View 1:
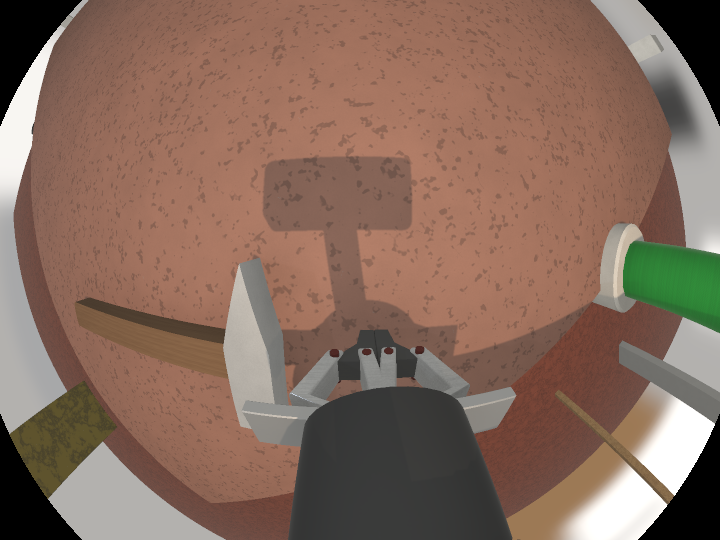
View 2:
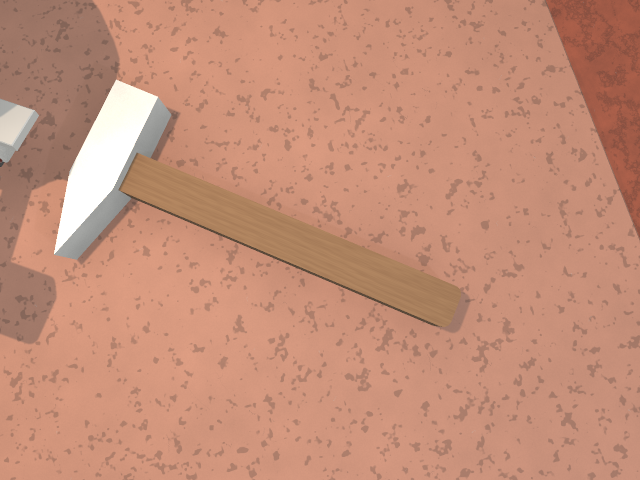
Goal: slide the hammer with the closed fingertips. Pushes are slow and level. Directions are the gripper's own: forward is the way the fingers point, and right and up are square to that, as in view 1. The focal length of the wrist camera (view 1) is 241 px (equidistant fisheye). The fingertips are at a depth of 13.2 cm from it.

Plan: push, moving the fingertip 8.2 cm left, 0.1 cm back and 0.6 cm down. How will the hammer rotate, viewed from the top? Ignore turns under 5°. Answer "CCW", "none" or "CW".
CCW
